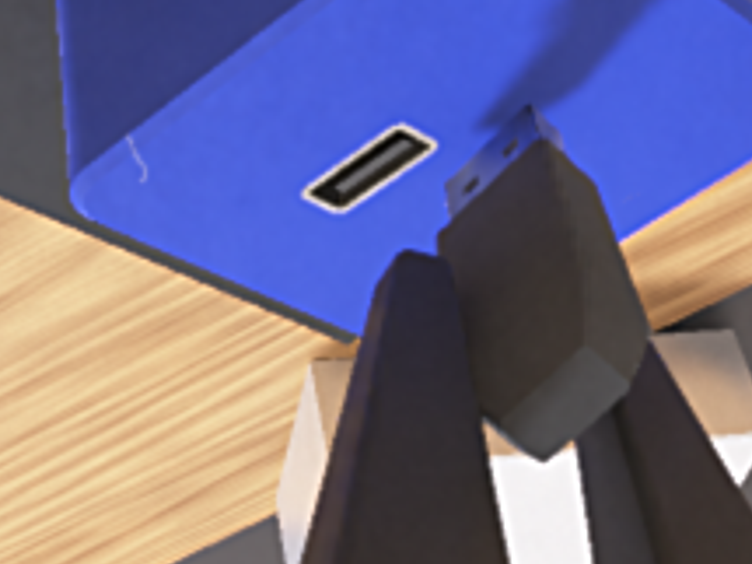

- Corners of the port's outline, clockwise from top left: (305, 192), (398, 127), (433, 145), (340, 209)
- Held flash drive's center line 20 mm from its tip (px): (525, 251)
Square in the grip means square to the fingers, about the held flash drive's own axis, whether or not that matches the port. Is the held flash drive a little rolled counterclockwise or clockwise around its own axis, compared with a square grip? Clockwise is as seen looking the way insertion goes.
Clockwise
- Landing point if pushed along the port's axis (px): (493, 132)
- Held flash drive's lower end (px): (501, 158)
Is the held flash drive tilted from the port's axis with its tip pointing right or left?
Right
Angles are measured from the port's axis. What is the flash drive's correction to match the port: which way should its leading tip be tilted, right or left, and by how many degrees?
Left, 3 degrees
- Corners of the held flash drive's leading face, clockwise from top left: (442, 184), (528, 101), (561, 131), (474, 213)
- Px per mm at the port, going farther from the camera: 5.8
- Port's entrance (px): (368, 169)
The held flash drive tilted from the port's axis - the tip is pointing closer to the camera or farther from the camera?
Farther
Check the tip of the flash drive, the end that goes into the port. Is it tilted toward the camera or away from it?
Away from it
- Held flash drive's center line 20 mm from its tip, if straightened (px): (558, 339)
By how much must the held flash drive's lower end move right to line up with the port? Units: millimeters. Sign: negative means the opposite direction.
-13.0
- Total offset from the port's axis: 13.0 mm
